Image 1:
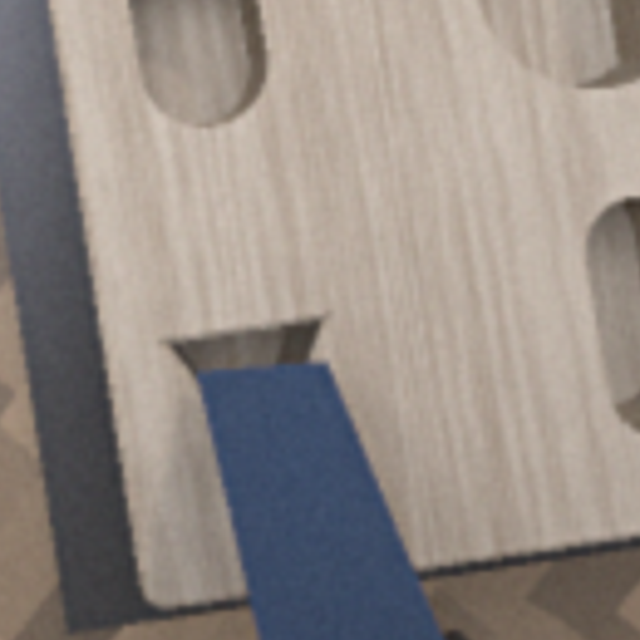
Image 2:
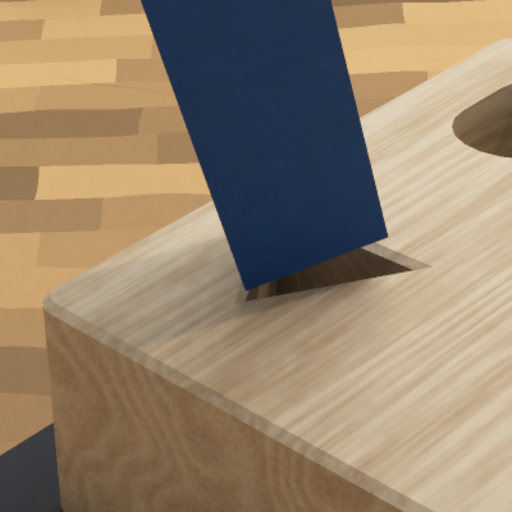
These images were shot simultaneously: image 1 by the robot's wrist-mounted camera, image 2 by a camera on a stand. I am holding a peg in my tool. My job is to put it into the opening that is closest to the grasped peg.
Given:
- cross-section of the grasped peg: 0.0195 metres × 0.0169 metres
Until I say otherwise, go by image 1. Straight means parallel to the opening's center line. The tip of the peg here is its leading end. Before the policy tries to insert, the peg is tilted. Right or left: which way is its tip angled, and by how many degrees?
Left, 2 degrees
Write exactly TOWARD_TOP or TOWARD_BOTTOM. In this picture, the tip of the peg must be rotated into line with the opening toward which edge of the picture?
TOWARD_BOTTOM
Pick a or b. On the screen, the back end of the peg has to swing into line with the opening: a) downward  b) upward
b
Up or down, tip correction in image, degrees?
Down 20°
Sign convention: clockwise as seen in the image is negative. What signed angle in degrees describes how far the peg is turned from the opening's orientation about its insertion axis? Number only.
-4
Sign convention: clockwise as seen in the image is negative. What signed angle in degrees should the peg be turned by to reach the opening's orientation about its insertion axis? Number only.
4
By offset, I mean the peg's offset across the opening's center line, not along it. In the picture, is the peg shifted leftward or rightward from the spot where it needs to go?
It's shifted rightward.
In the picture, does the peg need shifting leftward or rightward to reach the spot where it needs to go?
It needs shifting leftward.
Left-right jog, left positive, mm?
0.8 mm
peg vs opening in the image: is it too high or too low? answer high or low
low
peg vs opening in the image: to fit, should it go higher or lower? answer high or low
high
